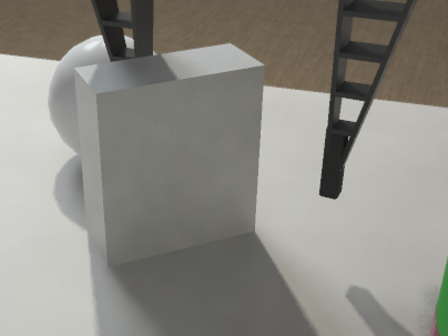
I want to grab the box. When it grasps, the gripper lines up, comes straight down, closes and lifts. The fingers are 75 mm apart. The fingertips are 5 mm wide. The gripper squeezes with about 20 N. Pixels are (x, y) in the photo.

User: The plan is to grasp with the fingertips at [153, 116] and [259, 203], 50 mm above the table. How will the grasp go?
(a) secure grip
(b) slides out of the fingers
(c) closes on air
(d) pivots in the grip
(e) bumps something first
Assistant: e
